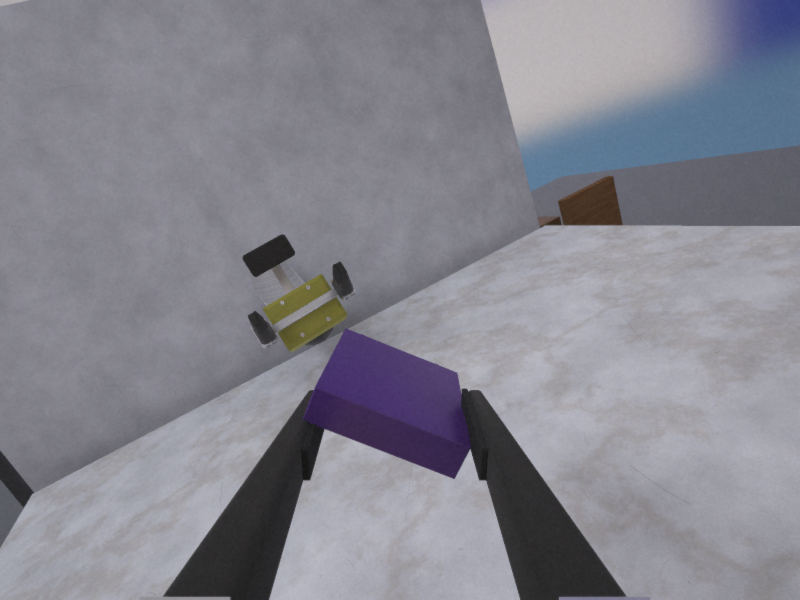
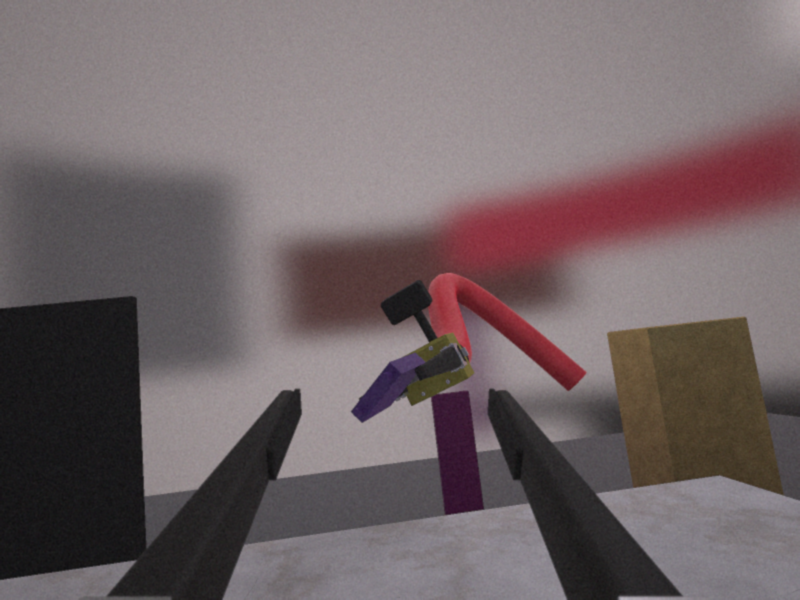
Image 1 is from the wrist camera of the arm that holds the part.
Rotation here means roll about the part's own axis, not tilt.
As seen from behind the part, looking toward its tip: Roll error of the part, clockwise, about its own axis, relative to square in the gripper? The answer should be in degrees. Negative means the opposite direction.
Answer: 22
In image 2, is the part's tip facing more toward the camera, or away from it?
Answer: toward
